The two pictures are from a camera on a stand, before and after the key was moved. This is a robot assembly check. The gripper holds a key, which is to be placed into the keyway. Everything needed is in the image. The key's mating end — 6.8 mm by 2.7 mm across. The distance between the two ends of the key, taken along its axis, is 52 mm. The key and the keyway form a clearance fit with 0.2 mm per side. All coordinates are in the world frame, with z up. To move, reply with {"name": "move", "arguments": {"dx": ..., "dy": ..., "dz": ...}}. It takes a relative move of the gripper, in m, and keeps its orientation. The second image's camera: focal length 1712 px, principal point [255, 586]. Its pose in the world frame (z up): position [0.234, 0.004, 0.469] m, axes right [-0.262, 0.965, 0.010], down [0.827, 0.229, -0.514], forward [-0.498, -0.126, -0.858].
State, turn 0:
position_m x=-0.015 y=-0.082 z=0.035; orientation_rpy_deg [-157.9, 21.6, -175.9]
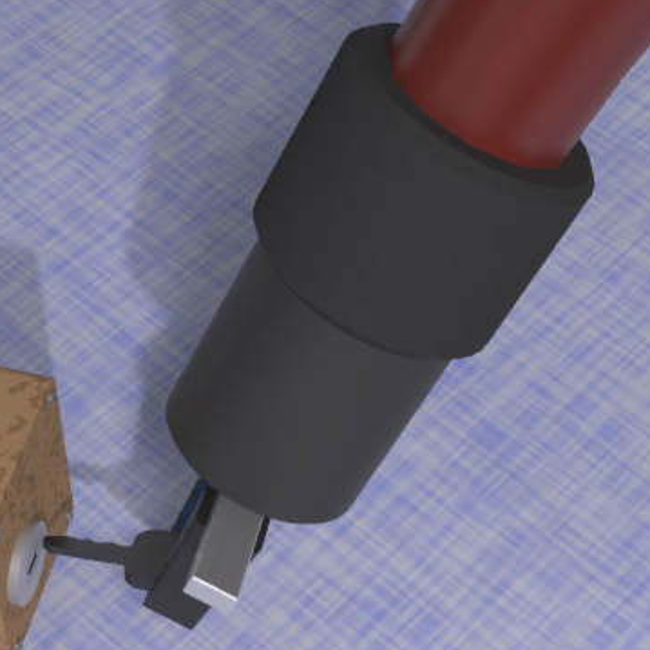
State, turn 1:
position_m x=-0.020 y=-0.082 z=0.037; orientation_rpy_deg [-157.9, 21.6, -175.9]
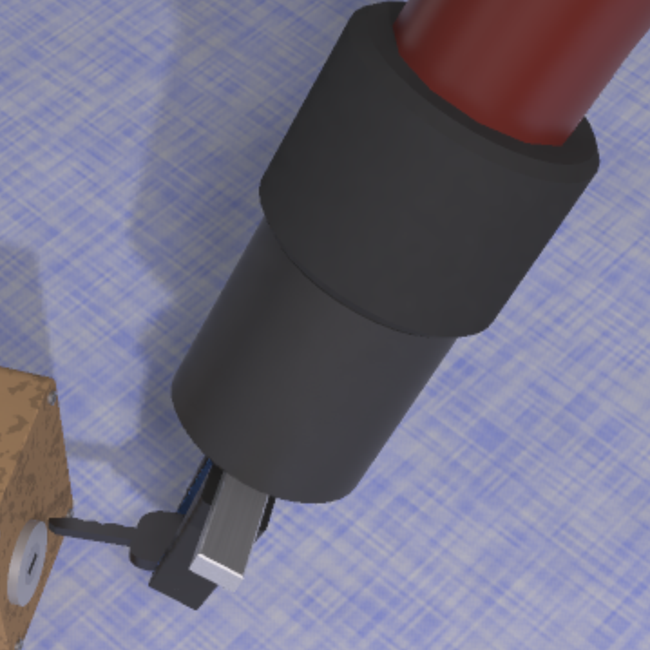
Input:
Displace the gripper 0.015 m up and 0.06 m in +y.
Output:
{"name": "move", "arguments": {"dx": 0.000, "dy": 0.060, "dz": 0.015}}
